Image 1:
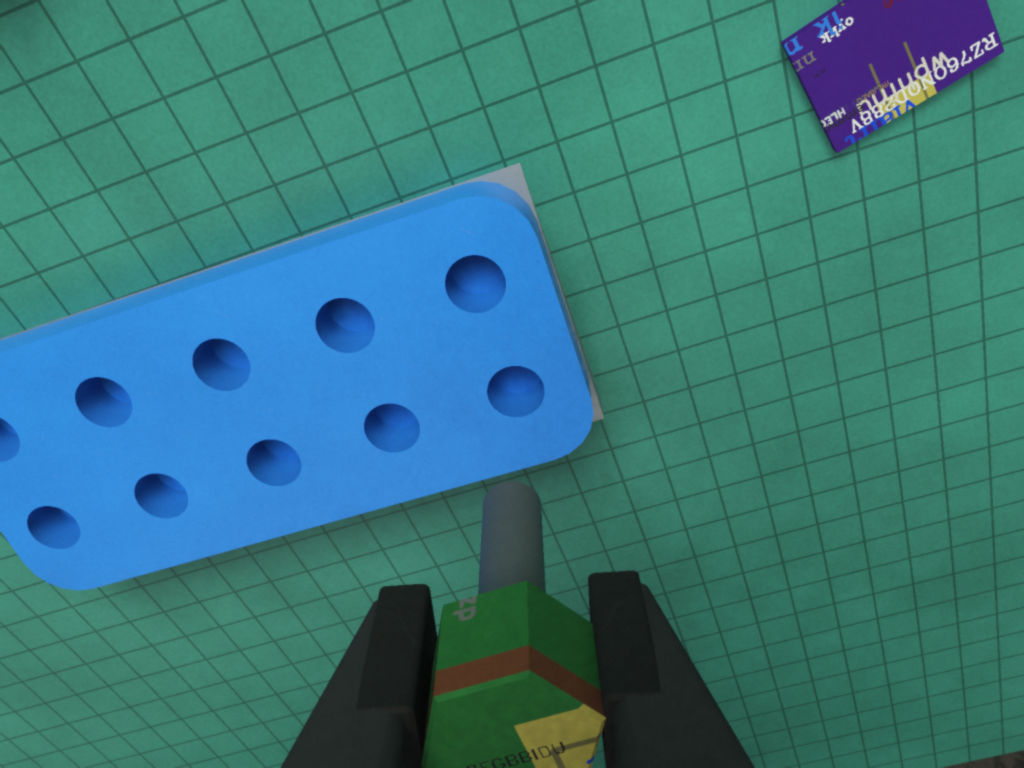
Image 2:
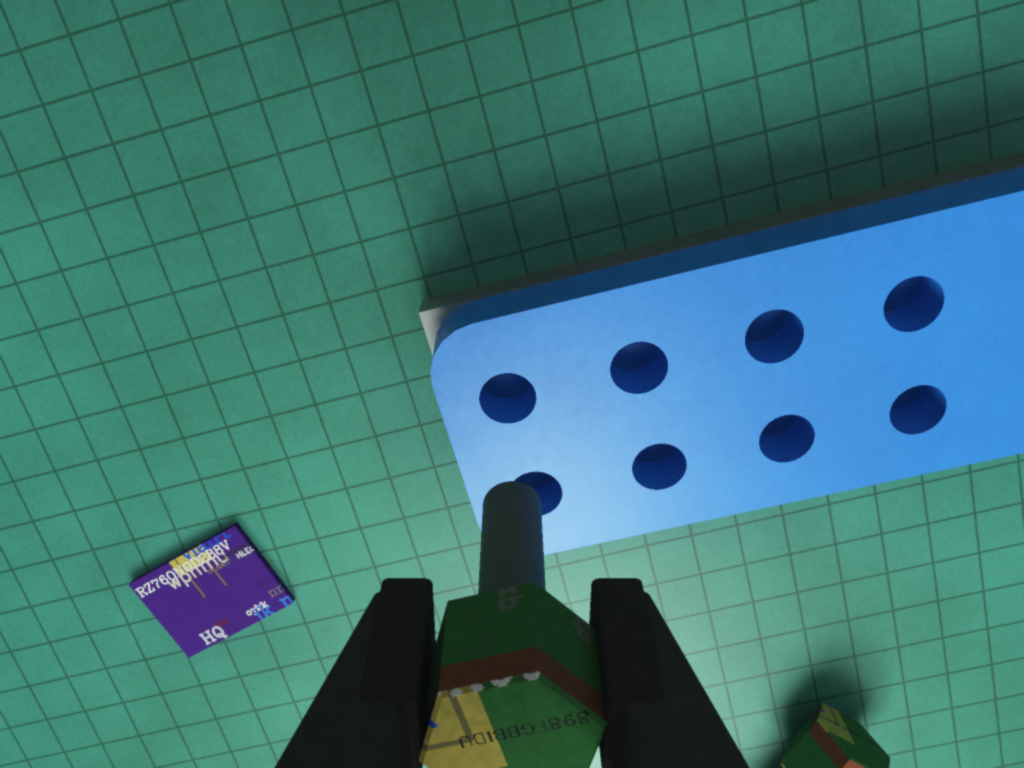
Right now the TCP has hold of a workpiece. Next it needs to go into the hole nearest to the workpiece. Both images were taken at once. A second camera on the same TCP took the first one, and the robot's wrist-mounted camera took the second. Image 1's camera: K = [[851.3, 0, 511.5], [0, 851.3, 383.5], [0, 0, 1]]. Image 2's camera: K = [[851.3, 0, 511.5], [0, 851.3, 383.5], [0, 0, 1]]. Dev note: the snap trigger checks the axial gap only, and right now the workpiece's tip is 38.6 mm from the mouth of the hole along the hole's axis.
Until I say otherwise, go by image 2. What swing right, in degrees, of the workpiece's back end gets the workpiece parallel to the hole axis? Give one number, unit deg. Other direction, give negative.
+1
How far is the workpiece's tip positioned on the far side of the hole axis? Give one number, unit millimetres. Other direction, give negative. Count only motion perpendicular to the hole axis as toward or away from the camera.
-1.0
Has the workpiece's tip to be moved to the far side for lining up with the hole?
Yes
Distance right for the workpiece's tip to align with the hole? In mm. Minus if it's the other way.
-0.1
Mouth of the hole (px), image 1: (515, 391)
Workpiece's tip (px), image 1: (511, 505)
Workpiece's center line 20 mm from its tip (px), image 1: (511, 588)
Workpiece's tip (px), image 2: (512, 505)
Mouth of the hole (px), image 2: (507, 398)
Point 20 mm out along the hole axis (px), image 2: (509, 450)
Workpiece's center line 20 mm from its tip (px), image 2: (512, 588)
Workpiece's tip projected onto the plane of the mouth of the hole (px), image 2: (508, 394)
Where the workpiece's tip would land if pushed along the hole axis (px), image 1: (515, 396)
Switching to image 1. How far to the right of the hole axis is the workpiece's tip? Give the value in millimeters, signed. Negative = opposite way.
0.0
